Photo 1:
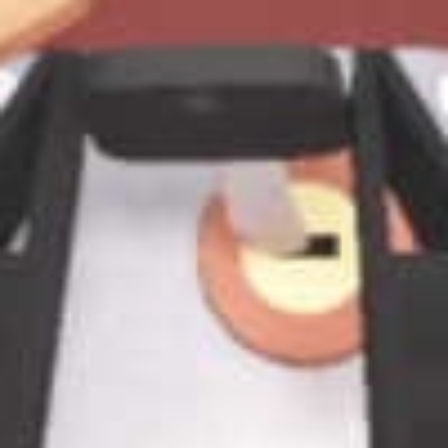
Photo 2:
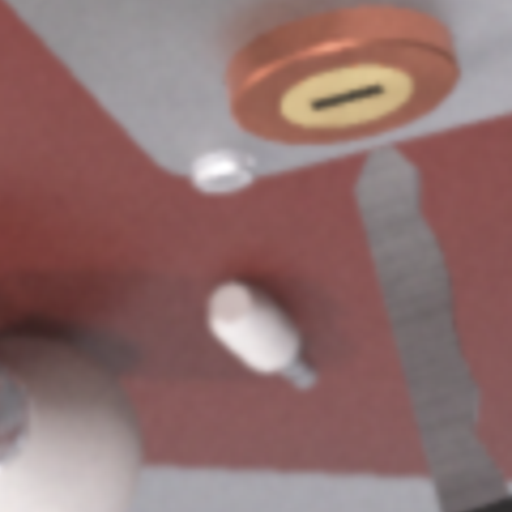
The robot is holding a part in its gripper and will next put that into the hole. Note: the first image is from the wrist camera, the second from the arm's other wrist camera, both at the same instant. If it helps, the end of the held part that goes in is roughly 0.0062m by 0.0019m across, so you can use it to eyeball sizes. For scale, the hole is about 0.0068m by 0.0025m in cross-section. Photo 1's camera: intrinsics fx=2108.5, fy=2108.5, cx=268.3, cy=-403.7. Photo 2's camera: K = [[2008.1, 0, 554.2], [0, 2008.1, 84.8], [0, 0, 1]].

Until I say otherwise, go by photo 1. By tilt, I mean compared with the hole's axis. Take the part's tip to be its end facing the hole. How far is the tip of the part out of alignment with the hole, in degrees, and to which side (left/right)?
3.9 degrees, right
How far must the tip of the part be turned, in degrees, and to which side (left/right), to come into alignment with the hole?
3.9 degrees, left
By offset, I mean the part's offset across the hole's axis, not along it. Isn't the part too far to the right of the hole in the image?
No
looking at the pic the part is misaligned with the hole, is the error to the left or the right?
to the left
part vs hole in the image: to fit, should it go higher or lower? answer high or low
high
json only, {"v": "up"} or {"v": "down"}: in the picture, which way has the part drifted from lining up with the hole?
{"v": "down"}
